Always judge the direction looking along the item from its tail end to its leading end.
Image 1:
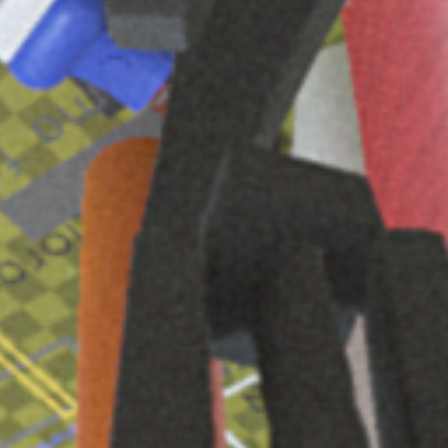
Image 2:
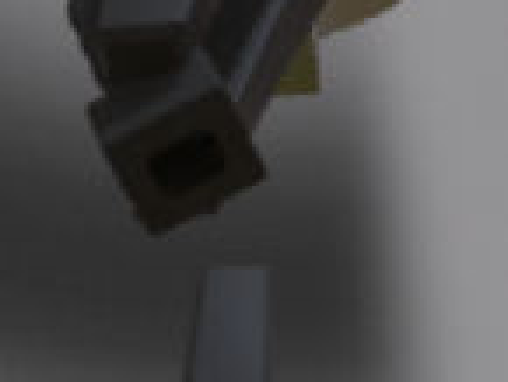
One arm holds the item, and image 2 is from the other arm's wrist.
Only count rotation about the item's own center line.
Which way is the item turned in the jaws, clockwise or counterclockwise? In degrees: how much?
clockwise, 16 deg
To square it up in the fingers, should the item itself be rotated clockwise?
no
